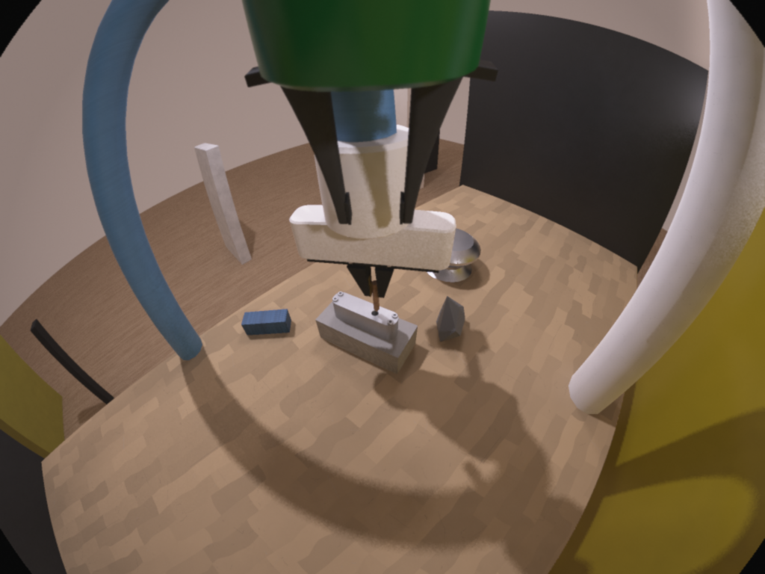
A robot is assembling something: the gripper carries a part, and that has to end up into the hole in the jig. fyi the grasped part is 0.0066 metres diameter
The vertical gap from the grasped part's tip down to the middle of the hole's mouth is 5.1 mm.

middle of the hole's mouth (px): [374, 313]
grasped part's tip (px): [376, 310]
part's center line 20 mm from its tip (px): [375, 298]
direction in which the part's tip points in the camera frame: [0.02, 0.67, 0.74]
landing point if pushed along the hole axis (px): [376, 313]
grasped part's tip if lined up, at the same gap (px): [374, 310]
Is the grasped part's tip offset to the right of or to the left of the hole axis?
right
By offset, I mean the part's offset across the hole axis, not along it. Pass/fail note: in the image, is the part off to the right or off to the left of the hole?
Off to the right
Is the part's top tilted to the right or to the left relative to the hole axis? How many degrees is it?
1 degree left
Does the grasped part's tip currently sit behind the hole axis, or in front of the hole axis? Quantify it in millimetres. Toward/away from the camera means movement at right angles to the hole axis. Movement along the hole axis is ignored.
1.0 mm in front
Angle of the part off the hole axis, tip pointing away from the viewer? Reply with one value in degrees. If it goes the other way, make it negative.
+4
